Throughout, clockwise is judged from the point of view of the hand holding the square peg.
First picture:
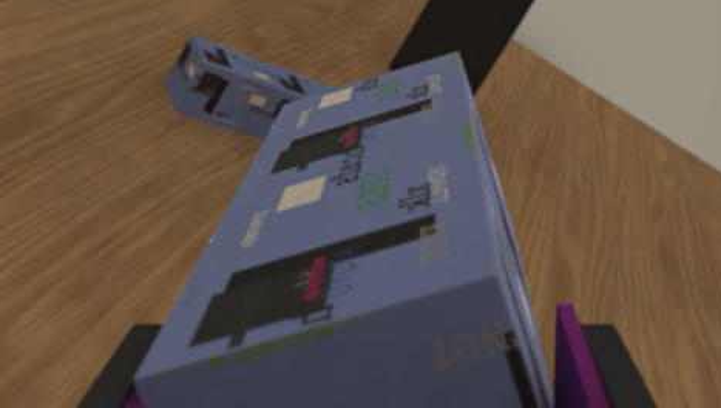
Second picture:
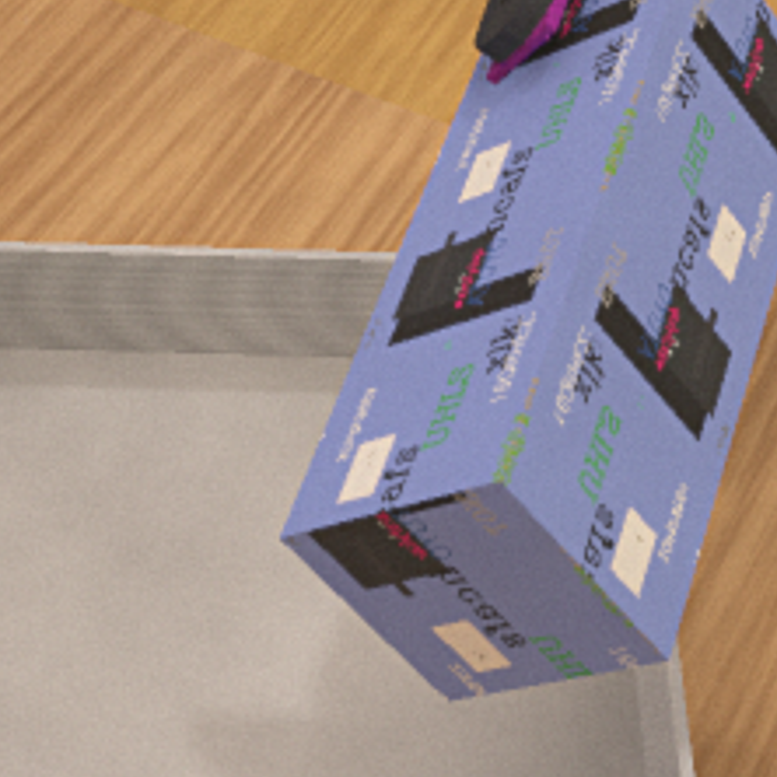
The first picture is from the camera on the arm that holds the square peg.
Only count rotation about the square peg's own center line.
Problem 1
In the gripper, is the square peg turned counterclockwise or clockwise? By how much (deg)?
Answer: Counterclockwise, 17°
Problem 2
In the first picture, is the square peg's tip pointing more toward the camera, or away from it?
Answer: Away
